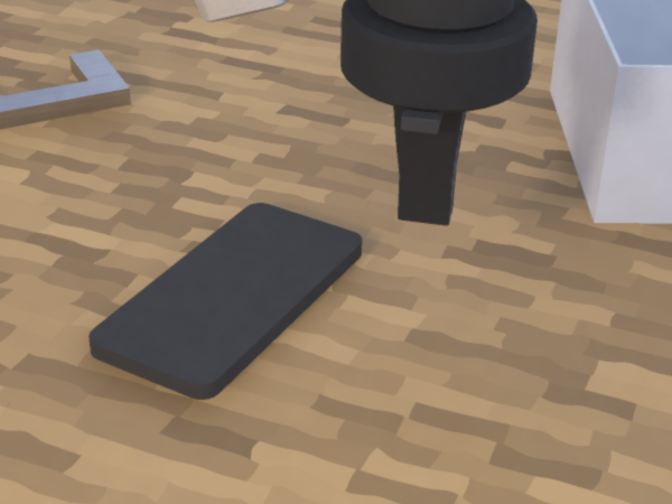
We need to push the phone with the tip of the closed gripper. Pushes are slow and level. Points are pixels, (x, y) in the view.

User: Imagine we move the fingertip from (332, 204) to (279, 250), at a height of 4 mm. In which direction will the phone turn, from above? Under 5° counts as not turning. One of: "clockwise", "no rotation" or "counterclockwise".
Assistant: no rotation
